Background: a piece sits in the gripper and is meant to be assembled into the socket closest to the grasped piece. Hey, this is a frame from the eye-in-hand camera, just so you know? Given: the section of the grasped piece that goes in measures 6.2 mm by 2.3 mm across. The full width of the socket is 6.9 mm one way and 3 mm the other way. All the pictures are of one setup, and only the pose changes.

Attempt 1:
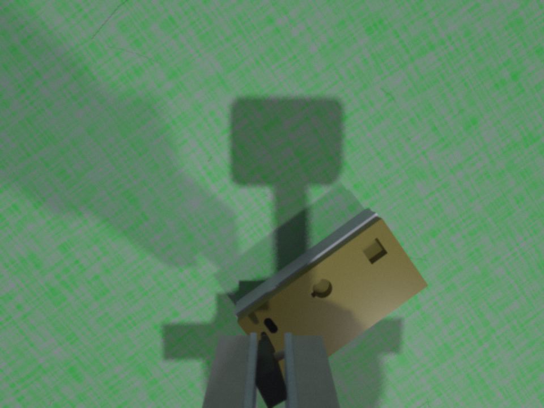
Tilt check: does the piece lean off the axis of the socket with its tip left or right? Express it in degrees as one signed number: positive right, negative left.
-1
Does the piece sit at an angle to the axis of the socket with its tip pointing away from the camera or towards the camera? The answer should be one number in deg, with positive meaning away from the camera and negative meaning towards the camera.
+6
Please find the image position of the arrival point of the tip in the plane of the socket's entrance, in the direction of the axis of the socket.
[265, 329]
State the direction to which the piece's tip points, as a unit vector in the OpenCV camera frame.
[-0.06, 0.02, 1.00]
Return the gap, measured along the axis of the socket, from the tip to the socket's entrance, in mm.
7.4 mm

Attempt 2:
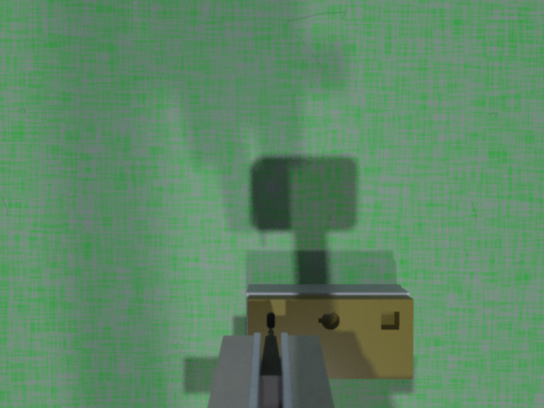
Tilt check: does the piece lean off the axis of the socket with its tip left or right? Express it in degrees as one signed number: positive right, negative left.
0
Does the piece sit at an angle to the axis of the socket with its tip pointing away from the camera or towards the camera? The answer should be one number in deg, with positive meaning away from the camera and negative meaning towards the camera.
0
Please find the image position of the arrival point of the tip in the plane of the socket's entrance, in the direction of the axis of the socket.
[270, 320]
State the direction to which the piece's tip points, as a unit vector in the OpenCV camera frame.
[0.00, -0.02, 1.00]
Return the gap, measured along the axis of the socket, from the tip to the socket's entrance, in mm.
16.3 mm

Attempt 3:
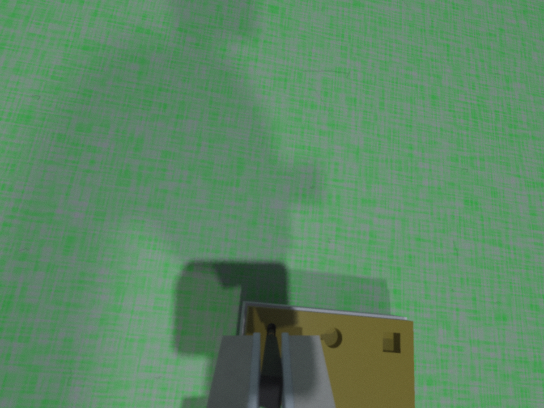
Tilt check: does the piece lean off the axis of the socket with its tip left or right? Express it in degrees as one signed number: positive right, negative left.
+9
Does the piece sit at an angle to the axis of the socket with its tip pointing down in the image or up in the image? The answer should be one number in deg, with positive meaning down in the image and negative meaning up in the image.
-15
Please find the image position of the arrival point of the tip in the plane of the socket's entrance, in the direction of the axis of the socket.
[268, 334]
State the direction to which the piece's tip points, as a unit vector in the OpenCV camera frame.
[0.00, -0.02, 1.00]
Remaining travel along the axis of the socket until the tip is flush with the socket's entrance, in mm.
Unclear from nearly end-on: about 1 to 16 mm. A side view would help.

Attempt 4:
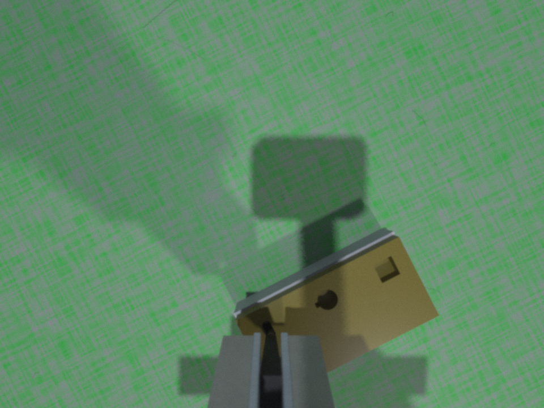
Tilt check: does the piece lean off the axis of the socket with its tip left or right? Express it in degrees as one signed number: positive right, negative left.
0
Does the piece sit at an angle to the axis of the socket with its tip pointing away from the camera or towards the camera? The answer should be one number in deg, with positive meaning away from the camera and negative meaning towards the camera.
0
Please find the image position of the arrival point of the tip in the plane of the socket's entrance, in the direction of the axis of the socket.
[270, 333]
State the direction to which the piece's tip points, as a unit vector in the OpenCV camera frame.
[0.00, -0.02, 1.00]
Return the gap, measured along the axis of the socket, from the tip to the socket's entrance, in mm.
2.6 mm

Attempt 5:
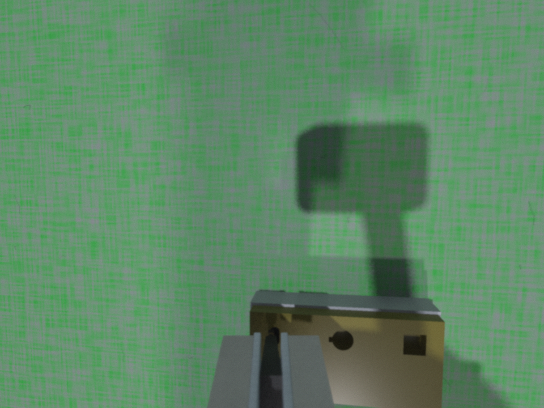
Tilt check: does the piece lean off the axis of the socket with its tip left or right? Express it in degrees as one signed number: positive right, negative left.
-7
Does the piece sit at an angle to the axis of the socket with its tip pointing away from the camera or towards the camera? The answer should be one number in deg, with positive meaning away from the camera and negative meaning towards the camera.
+5
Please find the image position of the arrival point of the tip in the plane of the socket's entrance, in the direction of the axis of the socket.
[271, 334]
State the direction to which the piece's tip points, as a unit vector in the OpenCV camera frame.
[0.00, -0.02, 1.00]
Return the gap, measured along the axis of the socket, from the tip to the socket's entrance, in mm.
2.1 mm

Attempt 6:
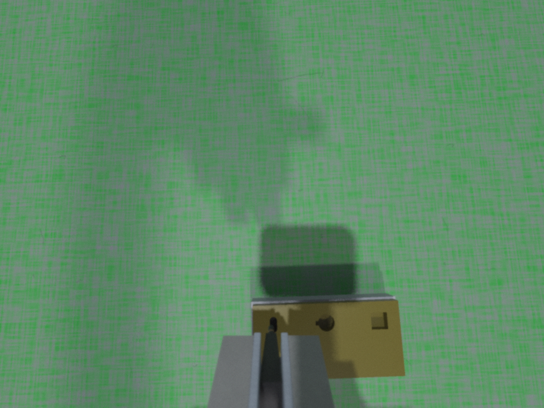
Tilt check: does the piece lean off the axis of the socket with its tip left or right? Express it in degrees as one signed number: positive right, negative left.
0
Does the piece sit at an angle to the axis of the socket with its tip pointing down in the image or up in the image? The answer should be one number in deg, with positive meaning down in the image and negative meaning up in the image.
-15
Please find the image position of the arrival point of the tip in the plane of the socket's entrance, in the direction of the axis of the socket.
[271, 314]
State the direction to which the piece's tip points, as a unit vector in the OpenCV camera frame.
[0.00, -0.11, 0.99]
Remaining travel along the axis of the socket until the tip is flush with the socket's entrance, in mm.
Unclear from nearly end-on: about 31 to 49 mm. A side view would help.

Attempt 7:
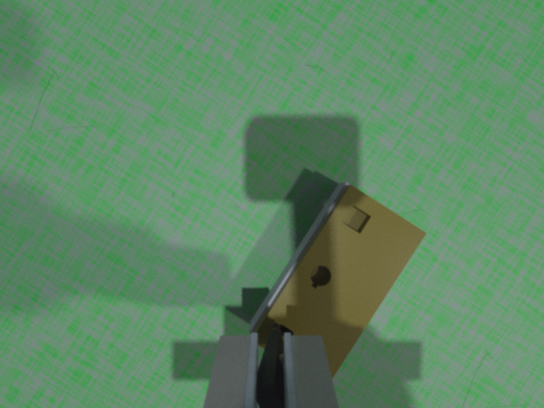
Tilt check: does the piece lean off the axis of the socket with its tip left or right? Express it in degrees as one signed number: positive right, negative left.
+6
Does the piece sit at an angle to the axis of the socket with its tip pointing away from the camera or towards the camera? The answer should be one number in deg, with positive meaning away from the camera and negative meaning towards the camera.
-8
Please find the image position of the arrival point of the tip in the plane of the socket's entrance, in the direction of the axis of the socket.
[277, 327]
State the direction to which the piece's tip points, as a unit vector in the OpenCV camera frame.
[0.10, -0.17, 0.98]
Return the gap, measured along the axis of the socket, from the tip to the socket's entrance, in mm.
1.9 mm

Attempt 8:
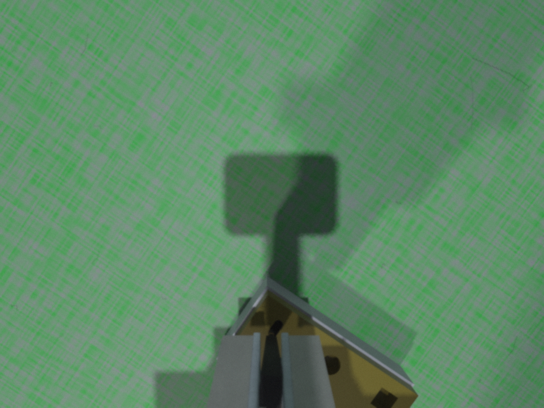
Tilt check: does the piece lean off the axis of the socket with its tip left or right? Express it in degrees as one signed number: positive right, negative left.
+1
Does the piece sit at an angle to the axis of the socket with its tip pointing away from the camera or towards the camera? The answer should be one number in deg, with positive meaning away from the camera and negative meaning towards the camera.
+2
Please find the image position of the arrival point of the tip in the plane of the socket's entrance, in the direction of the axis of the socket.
[270, 335]
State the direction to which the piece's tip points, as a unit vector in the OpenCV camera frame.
[0.00, -0.02, 1.00]
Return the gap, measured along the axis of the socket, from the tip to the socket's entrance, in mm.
0.7 mm
